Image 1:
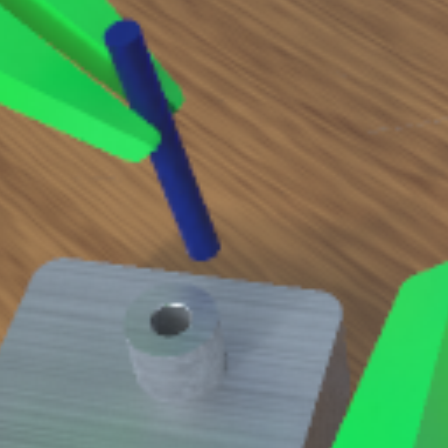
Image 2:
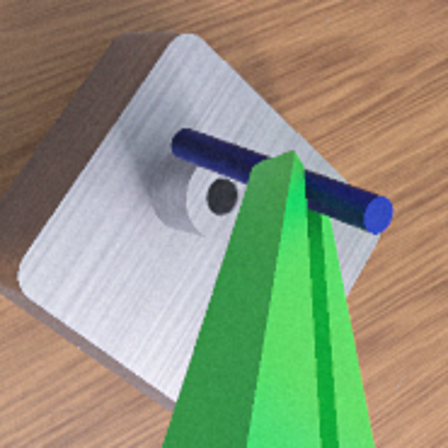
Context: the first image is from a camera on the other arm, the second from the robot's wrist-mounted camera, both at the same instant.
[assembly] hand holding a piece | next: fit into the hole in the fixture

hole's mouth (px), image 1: (170, 319)
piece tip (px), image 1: (204, 248)
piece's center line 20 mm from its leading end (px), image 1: (172, 167)
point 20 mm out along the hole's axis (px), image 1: (151, 232)
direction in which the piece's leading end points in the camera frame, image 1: [0.08, 0.59, 0.80]
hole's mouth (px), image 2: (222, 196)
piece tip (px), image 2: (184, 143)
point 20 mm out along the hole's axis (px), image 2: (292, 210)
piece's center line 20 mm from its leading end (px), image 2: (254, 169)
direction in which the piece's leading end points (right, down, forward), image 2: [-0.64, -0.20, 0.74]
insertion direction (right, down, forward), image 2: [-0.64, -0.07, 0.76]
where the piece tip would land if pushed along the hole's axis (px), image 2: (177, 142)
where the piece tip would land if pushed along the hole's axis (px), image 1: (206, 257)
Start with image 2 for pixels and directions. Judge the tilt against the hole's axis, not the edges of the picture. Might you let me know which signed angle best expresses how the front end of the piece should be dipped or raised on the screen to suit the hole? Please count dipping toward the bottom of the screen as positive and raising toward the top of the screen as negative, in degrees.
+7.2°
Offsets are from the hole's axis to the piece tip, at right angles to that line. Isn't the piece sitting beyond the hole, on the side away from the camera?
No
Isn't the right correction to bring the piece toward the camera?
No
